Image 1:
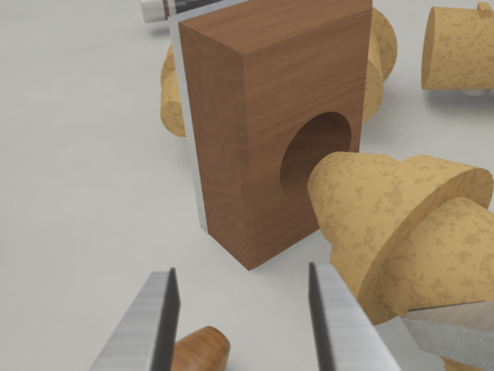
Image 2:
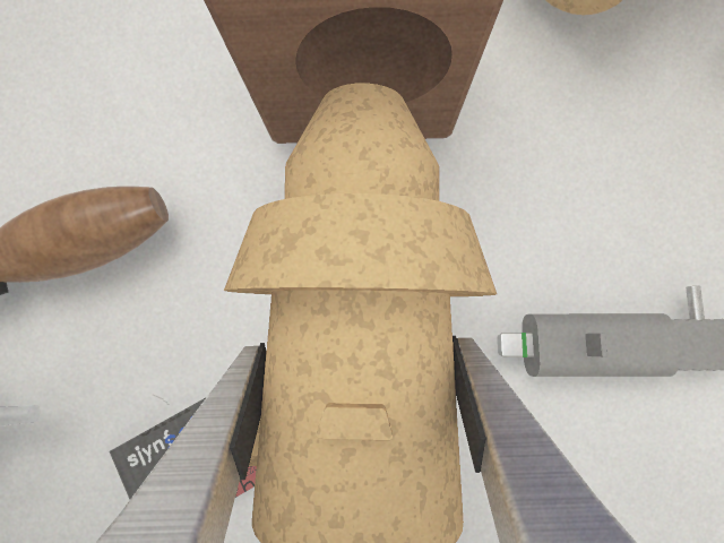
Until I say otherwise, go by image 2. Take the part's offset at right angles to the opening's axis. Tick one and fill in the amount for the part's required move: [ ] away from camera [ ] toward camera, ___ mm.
Toward camera, 2 mm
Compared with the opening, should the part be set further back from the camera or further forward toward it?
Further forward
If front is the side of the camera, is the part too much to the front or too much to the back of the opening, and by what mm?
Too much to the back, 2 mm.
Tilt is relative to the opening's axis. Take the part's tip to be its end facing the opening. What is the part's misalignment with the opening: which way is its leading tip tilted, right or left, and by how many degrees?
Right, 2 degrees
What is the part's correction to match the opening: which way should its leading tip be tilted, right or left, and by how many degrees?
Left, 2 degrees
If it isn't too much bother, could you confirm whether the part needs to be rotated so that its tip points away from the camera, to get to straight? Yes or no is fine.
Yes
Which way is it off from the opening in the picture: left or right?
Left
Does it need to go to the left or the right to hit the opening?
right
